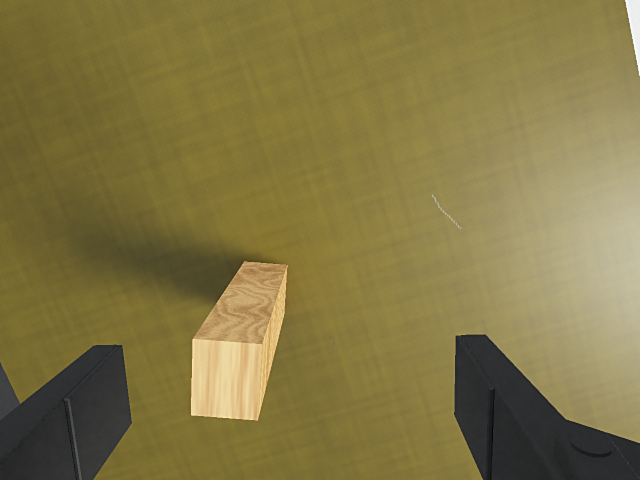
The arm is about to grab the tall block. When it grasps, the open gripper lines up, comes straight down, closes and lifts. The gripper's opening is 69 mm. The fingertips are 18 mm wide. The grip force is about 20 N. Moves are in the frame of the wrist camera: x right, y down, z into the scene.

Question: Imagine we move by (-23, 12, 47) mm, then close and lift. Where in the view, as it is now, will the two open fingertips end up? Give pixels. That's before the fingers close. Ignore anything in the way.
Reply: (111, 380) and (336, 374)

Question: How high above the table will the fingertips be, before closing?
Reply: 84 mm

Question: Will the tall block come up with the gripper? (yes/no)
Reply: yes
